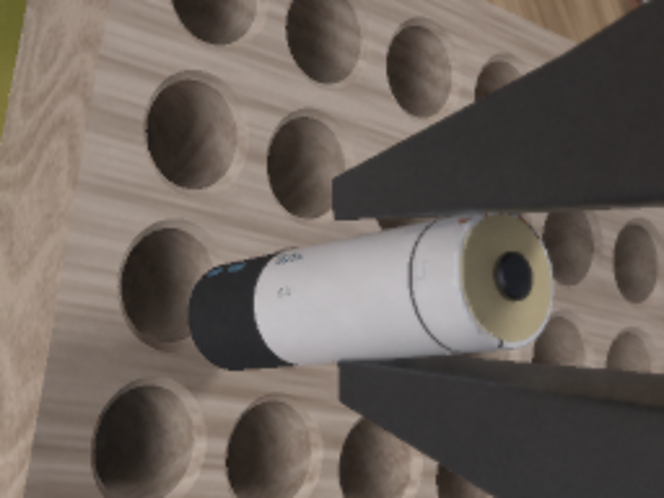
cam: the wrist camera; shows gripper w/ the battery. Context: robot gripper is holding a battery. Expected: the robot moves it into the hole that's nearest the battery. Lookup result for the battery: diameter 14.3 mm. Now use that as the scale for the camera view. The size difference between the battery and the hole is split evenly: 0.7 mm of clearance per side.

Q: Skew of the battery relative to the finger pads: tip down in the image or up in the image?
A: down
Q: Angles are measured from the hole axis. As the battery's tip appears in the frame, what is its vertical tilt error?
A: Tip tilted down
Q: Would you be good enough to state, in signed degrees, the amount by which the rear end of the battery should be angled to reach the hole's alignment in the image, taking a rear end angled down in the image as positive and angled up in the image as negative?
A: +6.5°
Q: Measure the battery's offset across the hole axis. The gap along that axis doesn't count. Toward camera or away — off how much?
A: 4.9 mm away from the camera.
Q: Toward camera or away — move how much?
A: 4.9 mm toward the camera.
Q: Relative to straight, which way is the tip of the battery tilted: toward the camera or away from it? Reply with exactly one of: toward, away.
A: away
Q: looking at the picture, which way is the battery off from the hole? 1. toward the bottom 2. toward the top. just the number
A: 1
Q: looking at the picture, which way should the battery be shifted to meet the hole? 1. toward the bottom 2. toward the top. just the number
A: 2
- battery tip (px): (231, 316)
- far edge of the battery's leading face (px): (274, 318)
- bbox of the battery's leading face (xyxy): [186, 264, 274, 370]
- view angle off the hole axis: 33.5°
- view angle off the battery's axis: 34.1°
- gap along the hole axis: 6.8 mm
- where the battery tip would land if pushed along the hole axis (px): (202, 315)
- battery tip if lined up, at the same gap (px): (203, 285)
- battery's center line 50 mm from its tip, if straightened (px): (525, 334)
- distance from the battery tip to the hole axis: 6.3 mm
